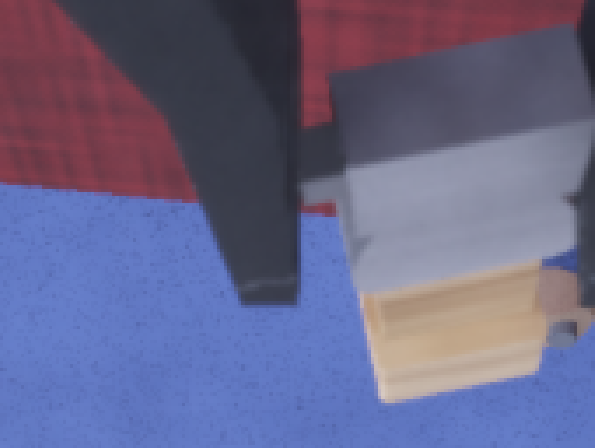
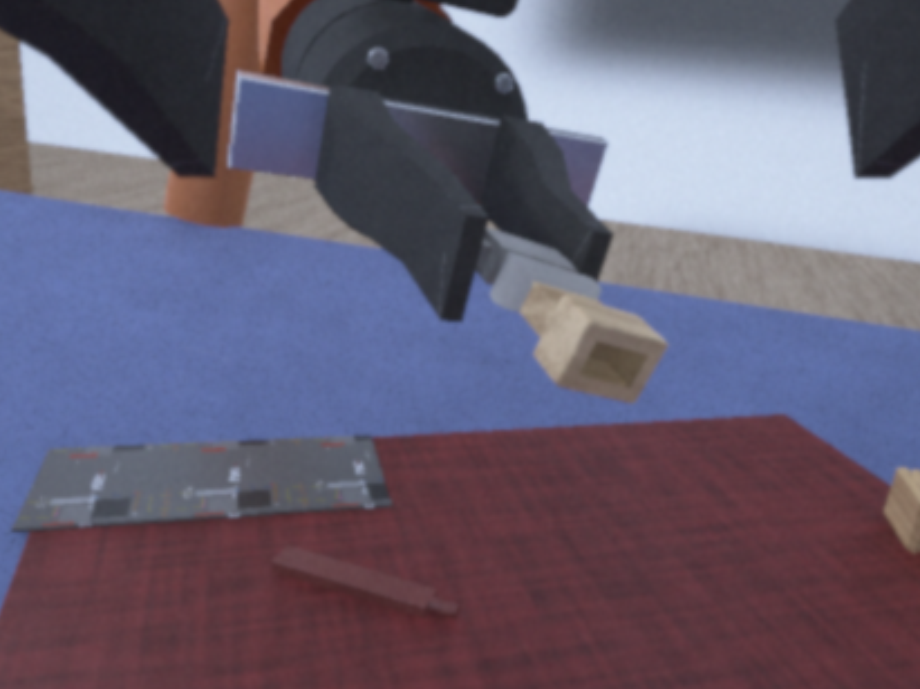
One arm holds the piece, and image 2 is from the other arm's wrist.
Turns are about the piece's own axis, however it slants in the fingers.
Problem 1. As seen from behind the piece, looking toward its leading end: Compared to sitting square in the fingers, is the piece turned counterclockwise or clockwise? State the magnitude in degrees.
counterclockwise, 11°
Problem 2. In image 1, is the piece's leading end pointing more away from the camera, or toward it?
away
